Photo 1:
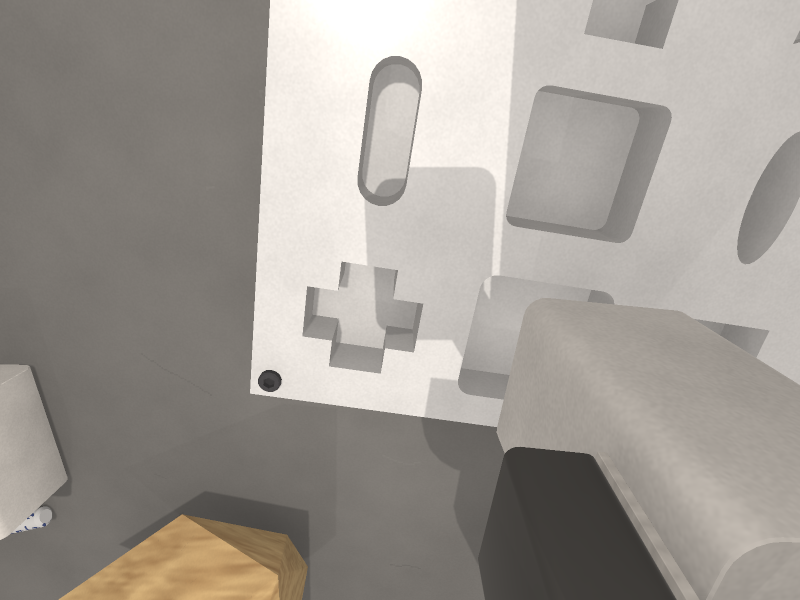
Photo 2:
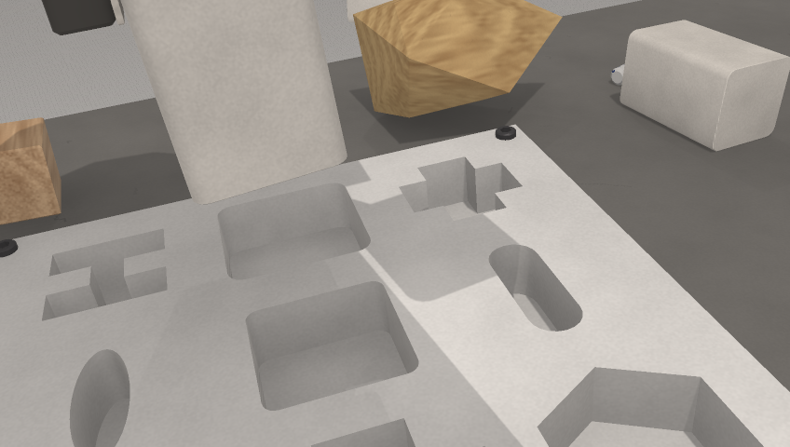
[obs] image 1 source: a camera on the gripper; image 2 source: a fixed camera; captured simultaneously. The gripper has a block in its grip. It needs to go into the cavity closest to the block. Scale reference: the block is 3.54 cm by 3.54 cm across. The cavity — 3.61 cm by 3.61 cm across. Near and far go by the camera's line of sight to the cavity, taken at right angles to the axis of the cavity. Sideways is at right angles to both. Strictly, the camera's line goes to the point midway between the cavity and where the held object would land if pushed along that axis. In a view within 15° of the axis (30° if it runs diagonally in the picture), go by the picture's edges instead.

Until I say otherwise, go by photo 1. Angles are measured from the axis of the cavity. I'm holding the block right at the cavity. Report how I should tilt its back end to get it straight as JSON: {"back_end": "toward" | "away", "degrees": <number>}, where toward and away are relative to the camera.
{"back_end": "toward", "degrees": 2}

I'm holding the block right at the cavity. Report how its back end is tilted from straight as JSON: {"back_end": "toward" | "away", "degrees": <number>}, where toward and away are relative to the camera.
{"back_end": "away", "degrees": 2}

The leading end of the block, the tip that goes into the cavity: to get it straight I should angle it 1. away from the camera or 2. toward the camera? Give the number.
1

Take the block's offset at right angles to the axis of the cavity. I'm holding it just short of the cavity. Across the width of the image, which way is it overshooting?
To the right.

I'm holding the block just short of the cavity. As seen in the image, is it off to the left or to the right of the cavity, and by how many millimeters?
To the right, 6.4 mm

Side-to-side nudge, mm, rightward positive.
-6.4 mm

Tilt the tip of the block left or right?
Right

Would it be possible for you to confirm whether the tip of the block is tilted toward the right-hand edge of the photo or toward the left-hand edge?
It is tilted toward the left-hand edge.

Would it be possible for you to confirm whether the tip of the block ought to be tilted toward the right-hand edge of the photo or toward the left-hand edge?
It ought to be tilted toward the right-hand edge.

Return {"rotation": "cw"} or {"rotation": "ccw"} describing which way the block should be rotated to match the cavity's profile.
{"rotation": "cw"}

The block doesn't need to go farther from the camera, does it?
Yes, it does.
